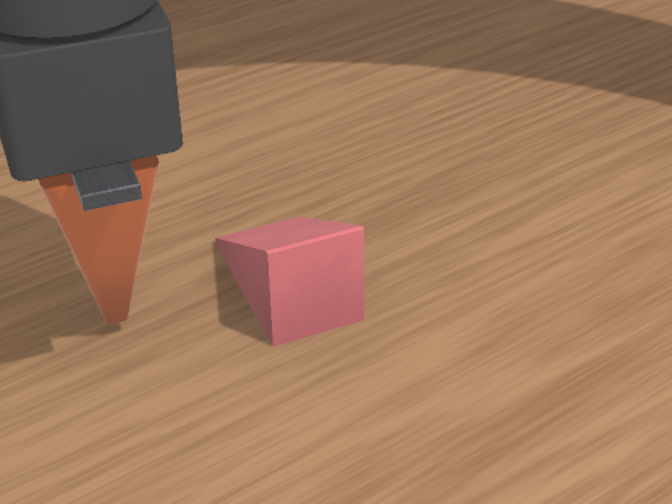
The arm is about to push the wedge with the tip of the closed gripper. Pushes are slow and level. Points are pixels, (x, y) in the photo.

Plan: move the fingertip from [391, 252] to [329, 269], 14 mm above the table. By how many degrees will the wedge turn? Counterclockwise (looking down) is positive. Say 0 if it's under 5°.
-10
